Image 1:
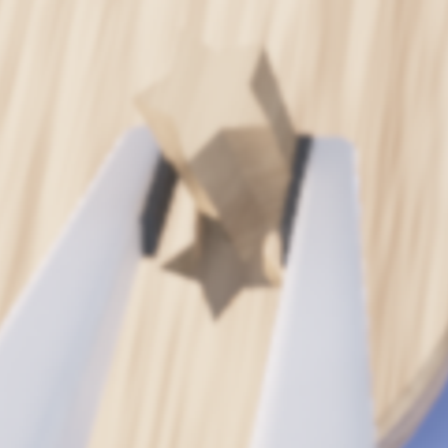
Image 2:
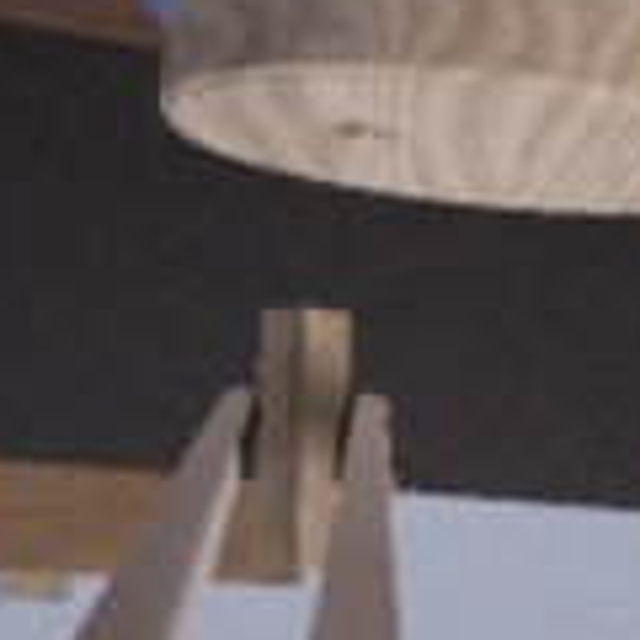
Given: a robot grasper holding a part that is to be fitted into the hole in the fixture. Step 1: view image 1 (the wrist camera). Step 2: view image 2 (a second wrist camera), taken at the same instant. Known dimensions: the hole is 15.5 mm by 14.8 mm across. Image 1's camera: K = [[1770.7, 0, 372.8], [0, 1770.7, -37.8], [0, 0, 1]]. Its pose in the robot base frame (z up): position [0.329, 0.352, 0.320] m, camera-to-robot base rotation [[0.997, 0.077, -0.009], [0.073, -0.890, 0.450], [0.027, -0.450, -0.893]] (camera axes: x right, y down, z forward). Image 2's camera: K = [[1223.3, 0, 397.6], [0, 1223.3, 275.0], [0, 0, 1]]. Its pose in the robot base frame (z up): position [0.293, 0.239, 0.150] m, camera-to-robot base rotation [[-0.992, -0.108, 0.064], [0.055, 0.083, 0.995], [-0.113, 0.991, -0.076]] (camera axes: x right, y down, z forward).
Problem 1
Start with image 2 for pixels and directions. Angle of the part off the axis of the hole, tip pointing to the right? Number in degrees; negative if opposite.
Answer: -5
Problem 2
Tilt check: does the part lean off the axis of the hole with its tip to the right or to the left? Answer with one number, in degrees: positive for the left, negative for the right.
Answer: 5
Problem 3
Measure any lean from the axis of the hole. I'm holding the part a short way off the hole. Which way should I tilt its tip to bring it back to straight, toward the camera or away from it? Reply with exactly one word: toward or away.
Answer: toward
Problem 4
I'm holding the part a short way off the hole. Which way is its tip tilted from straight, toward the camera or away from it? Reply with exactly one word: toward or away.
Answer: away
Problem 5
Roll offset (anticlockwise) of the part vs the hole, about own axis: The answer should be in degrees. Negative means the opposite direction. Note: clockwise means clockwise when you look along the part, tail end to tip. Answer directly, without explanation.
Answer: -5
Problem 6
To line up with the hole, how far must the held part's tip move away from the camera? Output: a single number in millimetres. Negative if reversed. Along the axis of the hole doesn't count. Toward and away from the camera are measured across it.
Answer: 2
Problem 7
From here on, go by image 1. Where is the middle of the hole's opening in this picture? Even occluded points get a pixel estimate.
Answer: (226, 256)
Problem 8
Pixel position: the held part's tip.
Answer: (259, 202)
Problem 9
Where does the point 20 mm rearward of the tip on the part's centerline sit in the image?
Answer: (232, 144)
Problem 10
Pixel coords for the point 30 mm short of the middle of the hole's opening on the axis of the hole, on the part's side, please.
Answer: (213, 169)
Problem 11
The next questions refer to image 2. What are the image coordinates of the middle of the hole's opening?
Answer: (363, 131)
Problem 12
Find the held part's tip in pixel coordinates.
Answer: (305, 312)
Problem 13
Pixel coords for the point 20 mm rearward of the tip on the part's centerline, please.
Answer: (300, 454)
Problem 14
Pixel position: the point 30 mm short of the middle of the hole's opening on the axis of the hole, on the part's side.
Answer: (339, 336)
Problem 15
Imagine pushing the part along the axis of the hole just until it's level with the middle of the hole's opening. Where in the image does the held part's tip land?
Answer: (328, 125)
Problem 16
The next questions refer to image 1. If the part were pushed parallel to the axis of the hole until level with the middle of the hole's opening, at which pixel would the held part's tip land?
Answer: (266, 277)
